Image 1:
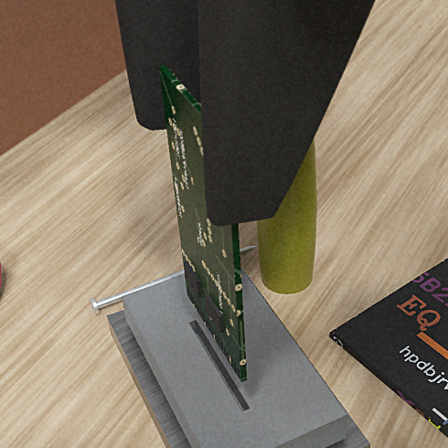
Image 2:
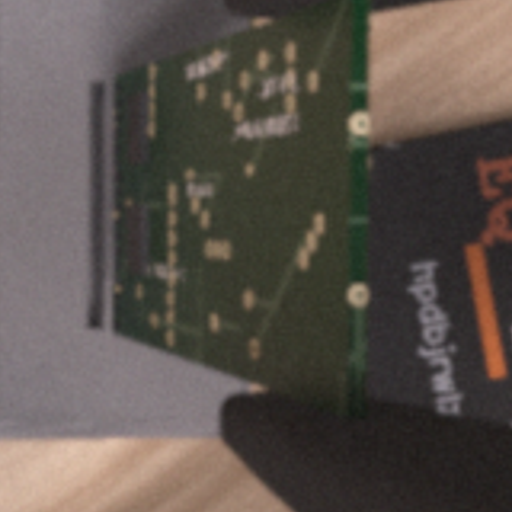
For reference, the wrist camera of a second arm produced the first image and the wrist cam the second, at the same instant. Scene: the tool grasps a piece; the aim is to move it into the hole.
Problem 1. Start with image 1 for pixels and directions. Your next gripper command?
It's lined up and straight, so push it straight in.
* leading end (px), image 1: (215, 335)
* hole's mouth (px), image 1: (217, 362)
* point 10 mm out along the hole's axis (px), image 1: (215, 337)
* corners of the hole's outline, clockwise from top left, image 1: (188, 321), (195, 319), (249, 407), (242, 410)
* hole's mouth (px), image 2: (97, 204)
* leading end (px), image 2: (118, 204)
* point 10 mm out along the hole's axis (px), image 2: (116, 204)
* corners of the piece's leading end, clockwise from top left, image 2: (113, 75), (125, 76), (123, 333), (112, 333)
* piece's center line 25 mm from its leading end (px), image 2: (179, 205)
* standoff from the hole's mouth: 11 mm
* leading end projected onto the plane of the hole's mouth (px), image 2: (97, 204)
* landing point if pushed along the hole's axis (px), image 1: (217, 362)
